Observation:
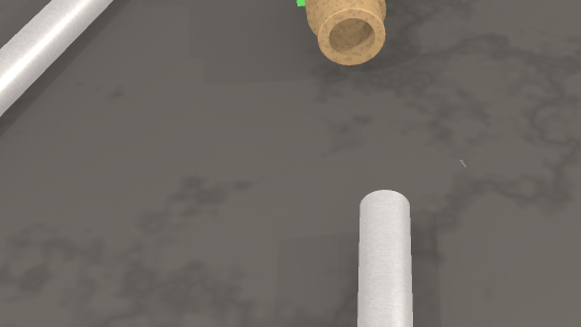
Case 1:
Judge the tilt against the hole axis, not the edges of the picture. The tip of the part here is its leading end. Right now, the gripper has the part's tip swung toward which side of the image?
Right
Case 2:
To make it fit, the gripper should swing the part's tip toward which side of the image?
Left
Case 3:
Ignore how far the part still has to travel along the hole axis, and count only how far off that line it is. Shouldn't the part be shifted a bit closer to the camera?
Yes
